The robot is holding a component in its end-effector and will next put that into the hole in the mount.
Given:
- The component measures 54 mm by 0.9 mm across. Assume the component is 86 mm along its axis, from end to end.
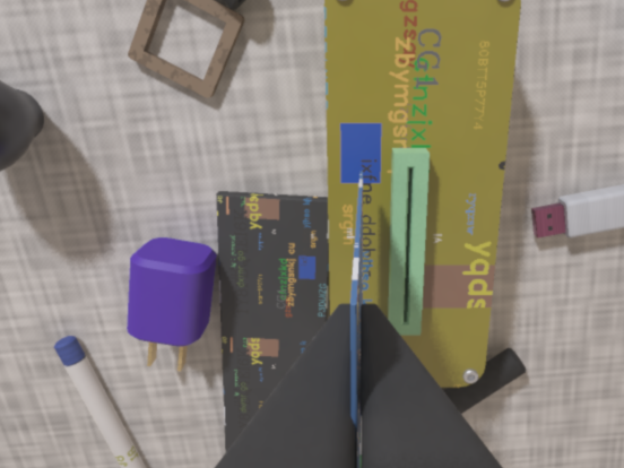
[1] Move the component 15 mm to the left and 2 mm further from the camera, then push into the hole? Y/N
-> No. That move goes the wrong way. Shift the component 15 mm to the right and 2 mm further from the camera. Then slide it straight in.
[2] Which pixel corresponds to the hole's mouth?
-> (408, 250)
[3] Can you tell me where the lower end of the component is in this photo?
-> (361, 253)
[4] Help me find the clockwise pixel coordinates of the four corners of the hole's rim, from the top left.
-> (408, 171), (413, 171), (407, 320), (403, 320)
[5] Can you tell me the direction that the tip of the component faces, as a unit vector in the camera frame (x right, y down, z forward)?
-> [0.01, -0.33, 0.94]
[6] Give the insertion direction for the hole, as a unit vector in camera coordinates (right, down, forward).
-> [-0.01, -0.33, 0.94]
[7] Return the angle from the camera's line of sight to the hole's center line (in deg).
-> 22
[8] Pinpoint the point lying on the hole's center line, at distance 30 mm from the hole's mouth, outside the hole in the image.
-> (418, 290)
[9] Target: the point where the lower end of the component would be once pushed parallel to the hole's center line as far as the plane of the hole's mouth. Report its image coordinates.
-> (361, 250)
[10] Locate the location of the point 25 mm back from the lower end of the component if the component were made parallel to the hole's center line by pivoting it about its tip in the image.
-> (362, 287)
